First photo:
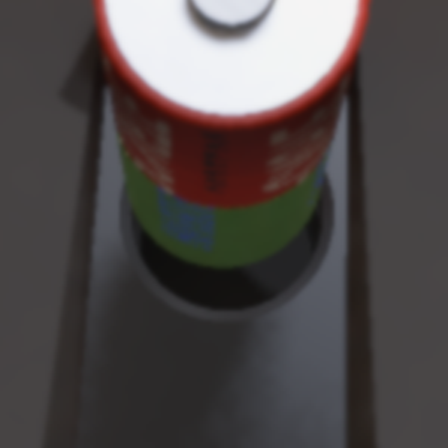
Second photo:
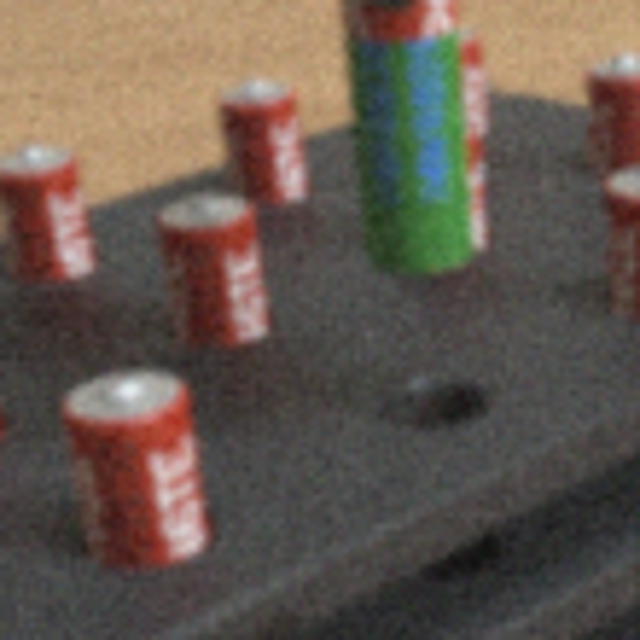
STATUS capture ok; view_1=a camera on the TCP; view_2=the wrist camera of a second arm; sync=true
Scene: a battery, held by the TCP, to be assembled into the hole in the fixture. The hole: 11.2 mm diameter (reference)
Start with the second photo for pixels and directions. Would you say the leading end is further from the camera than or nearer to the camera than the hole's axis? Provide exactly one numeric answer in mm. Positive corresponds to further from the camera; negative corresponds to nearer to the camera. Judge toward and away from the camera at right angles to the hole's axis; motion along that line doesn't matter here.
0

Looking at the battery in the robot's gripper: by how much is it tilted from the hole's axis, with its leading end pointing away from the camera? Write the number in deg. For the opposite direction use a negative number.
0

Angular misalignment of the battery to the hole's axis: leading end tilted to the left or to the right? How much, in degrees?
0°
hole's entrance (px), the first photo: (226, 212)
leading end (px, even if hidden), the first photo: (223, 168)
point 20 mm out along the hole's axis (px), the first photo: (227, 158)
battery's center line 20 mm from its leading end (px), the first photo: (226, 101)
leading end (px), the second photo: (420, 256)
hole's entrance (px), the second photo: (431, 402)
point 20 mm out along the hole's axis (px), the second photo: (414, 211)
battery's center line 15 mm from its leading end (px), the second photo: (406, 103)
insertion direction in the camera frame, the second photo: [0.07, 0.89, 0.44]
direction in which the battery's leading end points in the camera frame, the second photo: [0.07, 0.89, 0.45]
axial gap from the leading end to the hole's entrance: 15 mm
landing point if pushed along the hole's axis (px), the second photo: (433, 401)
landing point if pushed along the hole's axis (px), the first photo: (223, 209)

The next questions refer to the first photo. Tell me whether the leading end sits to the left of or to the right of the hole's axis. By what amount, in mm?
0 mm
